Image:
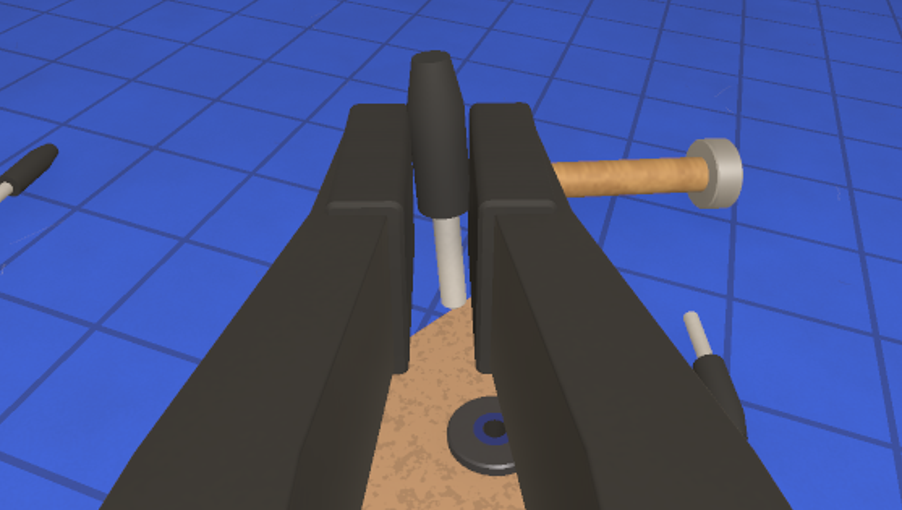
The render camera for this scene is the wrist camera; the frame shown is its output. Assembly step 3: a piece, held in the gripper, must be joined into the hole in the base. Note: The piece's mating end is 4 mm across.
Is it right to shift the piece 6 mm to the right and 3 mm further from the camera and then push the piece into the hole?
Not yet. Tilt the piece's tail end 2 degrees to the right, pivoting on its leading end. Then make that move, and push it straight in.
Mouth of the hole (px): [494, 428]
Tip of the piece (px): [454, 303]
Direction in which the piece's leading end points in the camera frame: [0.09, 0.88, 0.47]
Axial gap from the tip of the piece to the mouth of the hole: 31 mm
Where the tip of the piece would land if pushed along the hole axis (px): [460, 443]
